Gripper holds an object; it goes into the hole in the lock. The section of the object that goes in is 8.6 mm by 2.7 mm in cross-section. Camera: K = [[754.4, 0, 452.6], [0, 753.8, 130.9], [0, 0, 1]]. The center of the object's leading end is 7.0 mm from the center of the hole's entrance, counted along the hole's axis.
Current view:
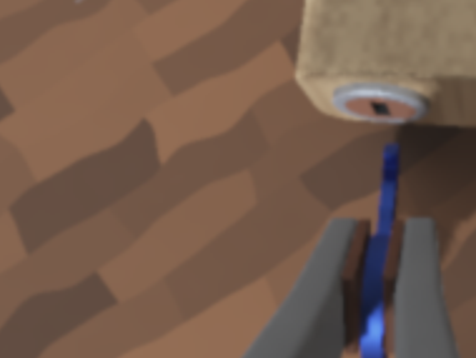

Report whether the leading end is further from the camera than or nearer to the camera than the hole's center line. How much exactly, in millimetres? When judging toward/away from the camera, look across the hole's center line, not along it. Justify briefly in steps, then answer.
Leading end at (392, 146), hole at (380, 108)
Gap along the axis ≈ 7.0 mm
Pushed straight in, it lands at (395, 113)
Its miss has a component of 3.0 px further from the camera
Scale that way ≈ 1.39 px/mm
Offset = 3.0 / 1.39 = 2.2 mm
Final answer: further, 2.2 mm
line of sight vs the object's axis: 71°
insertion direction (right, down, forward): [0.07, -0.96, 0.27]
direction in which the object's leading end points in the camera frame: [0.05, -0.94, 0.35]
